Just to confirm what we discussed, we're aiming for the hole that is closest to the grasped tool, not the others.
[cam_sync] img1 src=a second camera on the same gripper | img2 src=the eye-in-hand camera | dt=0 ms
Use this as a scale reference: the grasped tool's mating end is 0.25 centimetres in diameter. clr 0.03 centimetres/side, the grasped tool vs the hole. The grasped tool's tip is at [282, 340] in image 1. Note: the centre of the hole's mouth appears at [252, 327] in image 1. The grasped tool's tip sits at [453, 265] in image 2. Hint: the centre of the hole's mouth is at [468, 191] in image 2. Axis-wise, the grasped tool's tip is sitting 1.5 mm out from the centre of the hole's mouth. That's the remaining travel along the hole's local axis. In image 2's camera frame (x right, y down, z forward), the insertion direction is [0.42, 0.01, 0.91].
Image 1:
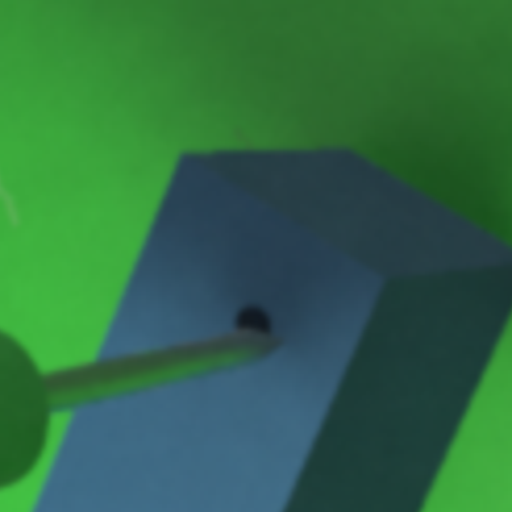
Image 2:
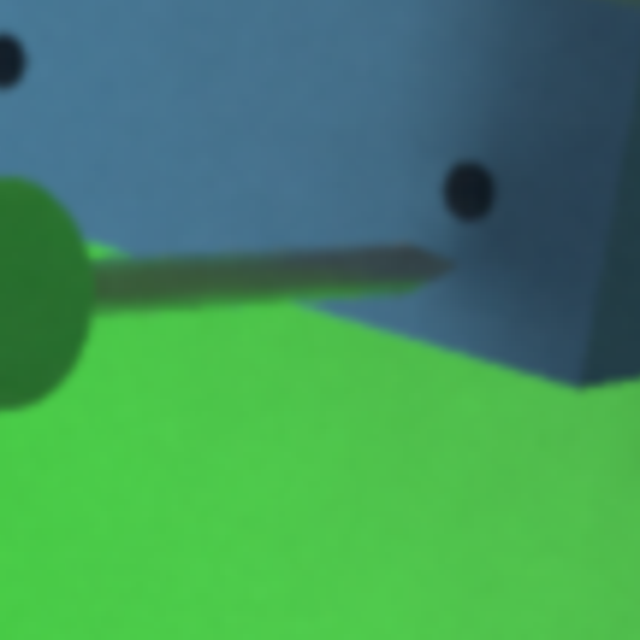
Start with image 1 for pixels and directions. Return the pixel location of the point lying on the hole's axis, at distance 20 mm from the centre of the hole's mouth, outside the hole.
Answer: [68, 352]
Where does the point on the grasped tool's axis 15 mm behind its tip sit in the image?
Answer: [143, 371]
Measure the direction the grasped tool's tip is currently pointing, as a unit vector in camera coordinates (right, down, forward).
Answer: [0.43, -0.10, 0.90]
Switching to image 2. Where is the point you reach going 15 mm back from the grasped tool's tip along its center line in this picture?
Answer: [244, 278]
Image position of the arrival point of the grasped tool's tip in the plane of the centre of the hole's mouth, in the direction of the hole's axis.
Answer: [472, 263]
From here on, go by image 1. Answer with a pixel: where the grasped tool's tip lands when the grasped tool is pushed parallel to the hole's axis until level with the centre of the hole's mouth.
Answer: [294, 338]
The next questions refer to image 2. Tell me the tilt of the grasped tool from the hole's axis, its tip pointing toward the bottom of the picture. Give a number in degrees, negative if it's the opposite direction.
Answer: +1
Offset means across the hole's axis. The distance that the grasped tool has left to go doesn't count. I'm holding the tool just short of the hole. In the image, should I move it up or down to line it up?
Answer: up
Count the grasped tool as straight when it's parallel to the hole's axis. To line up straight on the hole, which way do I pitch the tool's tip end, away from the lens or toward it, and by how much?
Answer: Away from the lens, 3°
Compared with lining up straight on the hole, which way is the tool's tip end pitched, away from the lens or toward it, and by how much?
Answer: Toward the lens, 3°
